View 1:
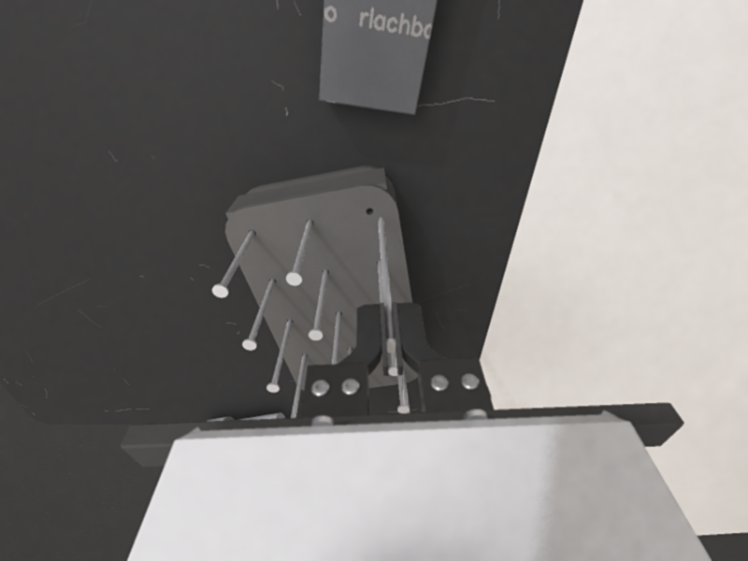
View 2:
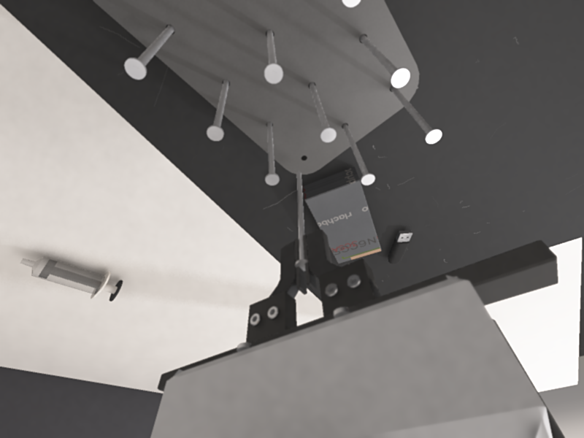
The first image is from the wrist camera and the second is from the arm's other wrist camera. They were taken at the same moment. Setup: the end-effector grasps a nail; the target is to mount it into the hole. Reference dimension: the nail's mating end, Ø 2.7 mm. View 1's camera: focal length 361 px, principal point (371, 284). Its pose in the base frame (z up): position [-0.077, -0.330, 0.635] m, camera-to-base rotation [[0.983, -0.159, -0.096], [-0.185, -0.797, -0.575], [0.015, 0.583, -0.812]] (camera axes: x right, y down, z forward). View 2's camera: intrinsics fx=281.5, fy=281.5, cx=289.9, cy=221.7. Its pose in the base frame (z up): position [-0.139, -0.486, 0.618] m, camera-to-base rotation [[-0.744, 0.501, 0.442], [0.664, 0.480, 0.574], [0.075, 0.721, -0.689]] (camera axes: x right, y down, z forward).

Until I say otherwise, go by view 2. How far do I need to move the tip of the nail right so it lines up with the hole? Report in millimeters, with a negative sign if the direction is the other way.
+4.4

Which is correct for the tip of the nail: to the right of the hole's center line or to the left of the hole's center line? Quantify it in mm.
4.4 mm left

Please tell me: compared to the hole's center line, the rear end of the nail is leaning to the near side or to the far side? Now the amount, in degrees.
7° to the near side

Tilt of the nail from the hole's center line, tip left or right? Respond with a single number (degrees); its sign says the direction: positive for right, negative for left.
+3

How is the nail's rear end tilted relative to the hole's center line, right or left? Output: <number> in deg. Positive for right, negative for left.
-3

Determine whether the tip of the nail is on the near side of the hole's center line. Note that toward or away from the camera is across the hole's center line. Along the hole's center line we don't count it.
No

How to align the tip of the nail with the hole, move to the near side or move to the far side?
Near side
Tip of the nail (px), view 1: (380, 217)
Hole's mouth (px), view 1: (369, 211)
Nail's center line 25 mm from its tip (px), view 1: (383, 250)
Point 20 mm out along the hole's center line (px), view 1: (370, 230)
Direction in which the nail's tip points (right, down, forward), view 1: [-0.03, -0.68, 0.73]
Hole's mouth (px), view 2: (304, 158)
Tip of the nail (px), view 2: (298, 170)
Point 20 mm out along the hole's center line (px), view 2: (308, 178)
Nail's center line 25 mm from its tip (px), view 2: (299, 194)
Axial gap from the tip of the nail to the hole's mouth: 7.8 mm
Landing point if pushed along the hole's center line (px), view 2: (297, 162)
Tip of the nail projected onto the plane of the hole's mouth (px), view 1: (380, 210)

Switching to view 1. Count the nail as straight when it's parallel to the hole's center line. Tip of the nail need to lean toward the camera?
No

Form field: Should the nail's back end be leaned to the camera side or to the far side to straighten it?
The back end should be leaned 7° to the camera side.
